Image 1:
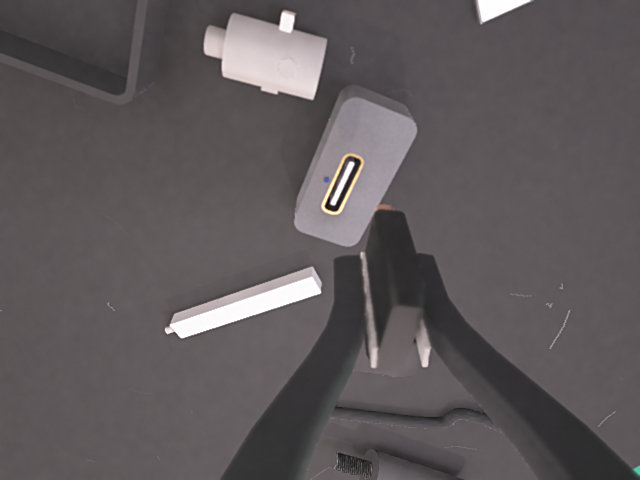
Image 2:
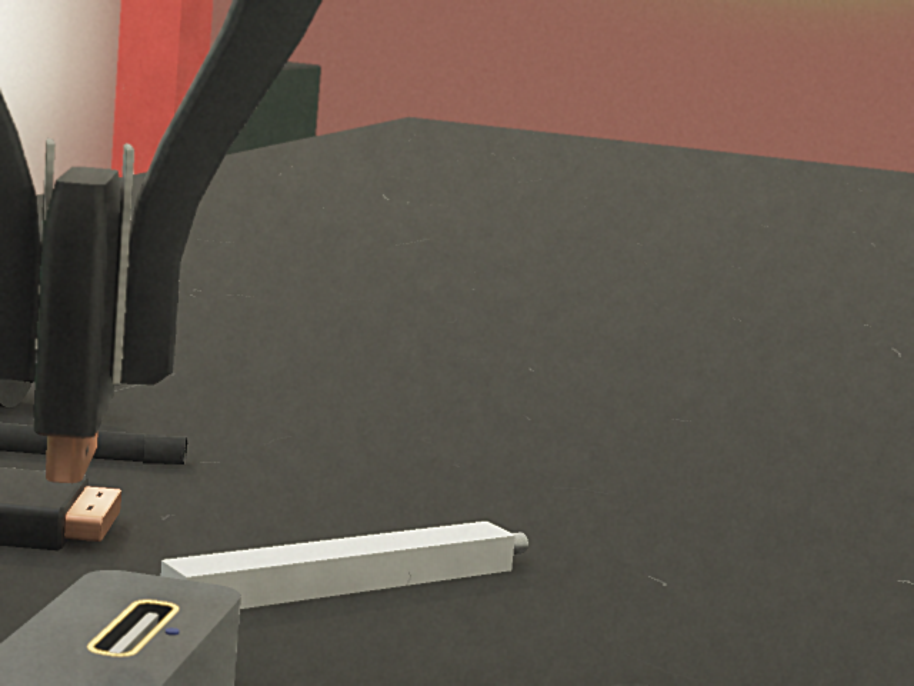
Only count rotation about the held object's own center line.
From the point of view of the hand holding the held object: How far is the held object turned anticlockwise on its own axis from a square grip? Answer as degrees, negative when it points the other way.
-9.7
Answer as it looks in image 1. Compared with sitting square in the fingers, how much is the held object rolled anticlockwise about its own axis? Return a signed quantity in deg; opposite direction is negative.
-9.7
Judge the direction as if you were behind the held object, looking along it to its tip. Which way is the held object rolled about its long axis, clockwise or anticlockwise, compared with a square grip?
Clockwise
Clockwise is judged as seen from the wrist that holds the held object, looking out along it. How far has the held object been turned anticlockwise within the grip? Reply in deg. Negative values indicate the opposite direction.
-9.7
